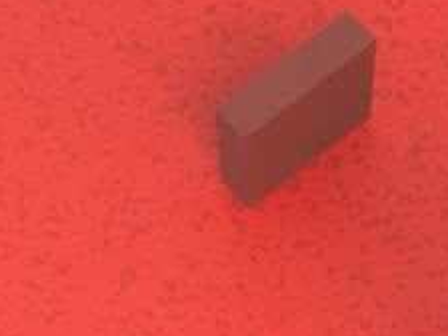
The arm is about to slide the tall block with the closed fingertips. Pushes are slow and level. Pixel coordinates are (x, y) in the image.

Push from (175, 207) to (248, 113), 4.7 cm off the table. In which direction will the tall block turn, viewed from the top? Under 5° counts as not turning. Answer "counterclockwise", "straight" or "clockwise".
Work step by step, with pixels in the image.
In the image, it goes mostly up.
The center of mass is at (296, 112). Projected to the push's height, it's at (296, 95).
The push's line passes left of the center of mass.
Pushing up, left of the center of mass, turns it clockwise.
Answer: clockwise
